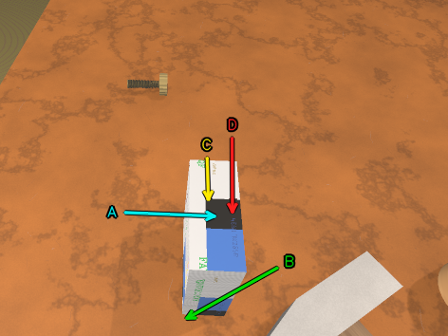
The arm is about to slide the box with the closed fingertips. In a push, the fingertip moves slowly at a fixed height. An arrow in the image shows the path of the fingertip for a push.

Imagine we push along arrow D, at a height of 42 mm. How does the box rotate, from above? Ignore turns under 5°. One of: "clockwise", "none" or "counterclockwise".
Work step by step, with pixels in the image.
The push goes from (232, 138) to (232, 211).
In the image, it goes mostly down.
The center of mass is at (207, 242). Projected to the push's height, it's at (209, 235).
The push's line passes right of the center of mass.
Pushing down, right of the center of mass, turns it clockwise.
Answer: clockwise
